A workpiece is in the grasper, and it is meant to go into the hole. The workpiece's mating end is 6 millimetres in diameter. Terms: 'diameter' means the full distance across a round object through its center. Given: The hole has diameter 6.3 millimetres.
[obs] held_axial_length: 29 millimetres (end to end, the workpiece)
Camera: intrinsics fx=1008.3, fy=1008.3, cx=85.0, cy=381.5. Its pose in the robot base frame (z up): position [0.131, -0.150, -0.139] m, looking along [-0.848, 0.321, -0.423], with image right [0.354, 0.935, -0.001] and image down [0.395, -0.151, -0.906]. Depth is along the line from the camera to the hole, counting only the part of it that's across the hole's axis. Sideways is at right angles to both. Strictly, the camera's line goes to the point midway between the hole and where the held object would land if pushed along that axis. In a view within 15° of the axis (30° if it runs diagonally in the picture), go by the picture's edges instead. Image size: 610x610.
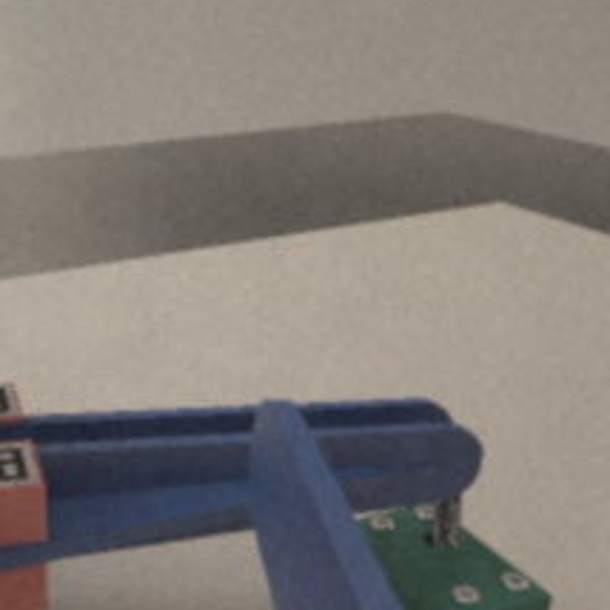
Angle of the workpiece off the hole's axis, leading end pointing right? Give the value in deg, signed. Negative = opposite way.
5
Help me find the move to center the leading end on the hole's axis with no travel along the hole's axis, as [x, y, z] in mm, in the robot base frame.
[-1.8, -0.3, 0.0]
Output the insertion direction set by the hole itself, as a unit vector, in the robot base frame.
[0.00, 0.00, -1.00]
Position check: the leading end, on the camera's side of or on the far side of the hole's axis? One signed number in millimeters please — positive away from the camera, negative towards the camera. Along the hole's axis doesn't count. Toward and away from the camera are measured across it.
-1
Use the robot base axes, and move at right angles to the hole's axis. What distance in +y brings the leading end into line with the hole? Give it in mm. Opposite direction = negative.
0
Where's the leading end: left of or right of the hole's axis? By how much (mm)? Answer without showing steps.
Right, 2 mm
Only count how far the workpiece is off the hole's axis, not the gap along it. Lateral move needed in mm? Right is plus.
-2 mm
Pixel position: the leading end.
(445, 541)
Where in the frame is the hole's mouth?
(439, 539)
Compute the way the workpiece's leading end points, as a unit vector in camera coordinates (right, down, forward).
[0.11, 0.89, 0.44]
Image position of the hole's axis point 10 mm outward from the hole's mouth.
(445, 502)
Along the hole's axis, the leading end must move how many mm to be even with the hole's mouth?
0 mm
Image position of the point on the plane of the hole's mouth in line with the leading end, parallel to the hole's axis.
(445, 543)
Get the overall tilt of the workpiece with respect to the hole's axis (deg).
6°
